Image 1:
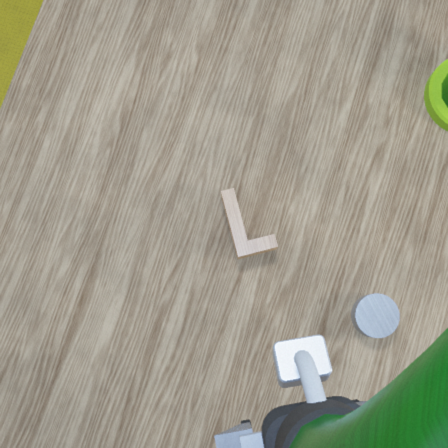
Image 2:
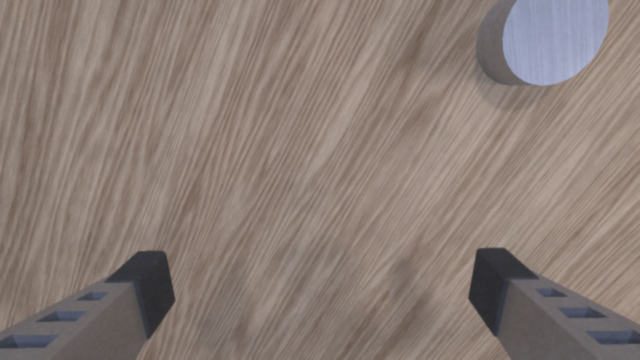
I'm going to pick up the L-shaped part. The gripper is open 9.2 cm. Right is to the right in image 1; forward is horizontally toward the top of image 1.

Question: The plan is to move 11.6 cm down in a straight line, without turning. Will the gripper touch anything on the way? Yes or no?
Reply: Yes
